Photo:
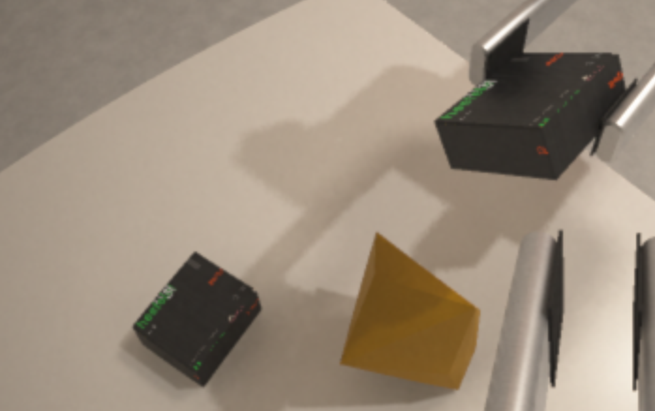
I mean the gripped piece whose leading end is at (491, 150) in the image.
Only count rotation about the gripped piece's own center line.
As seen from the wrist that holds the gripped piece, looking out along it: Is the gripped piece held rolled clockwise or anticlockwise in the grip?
Clockwise

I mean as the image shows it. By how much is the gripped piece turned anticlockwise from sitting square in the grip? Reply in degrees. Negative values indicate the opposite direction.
31
